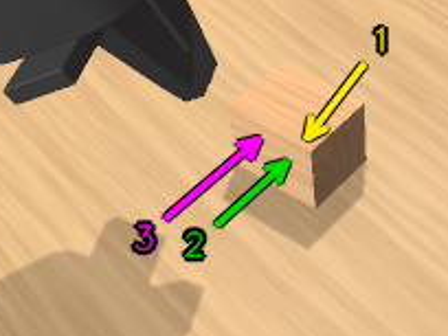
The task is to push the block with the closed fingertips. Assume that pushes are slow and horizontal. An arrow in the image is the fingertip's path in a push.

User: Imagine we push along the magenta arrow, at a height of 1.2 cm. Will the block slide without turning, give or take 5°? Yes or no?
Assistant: No
